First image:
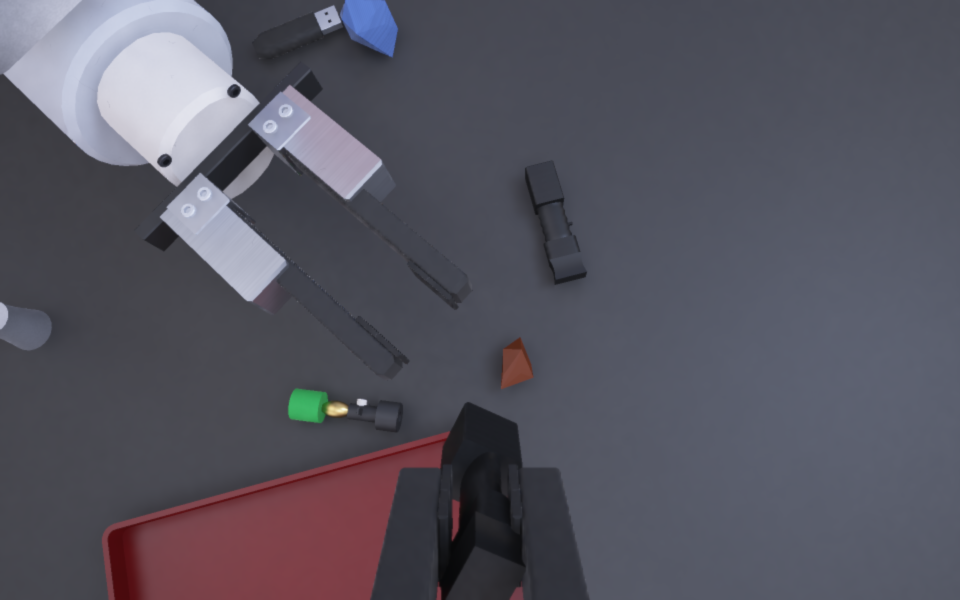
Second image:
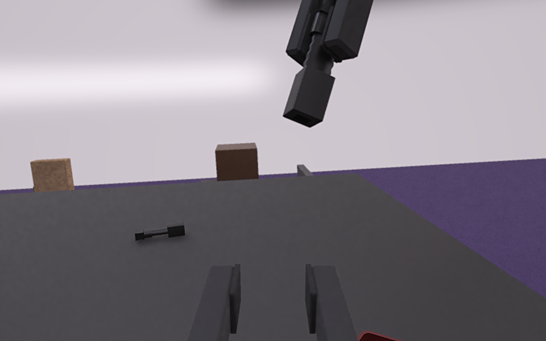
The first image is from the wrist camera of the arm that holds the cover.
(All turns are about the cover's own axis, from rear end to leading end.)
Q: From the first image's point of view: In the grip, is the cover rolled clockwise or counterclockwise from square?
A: Clockwise

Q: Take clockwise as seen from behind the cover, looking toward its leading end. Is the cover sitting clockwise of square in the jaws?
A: Yes

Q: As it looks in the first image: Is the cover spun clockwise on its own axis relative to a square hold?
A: Yes
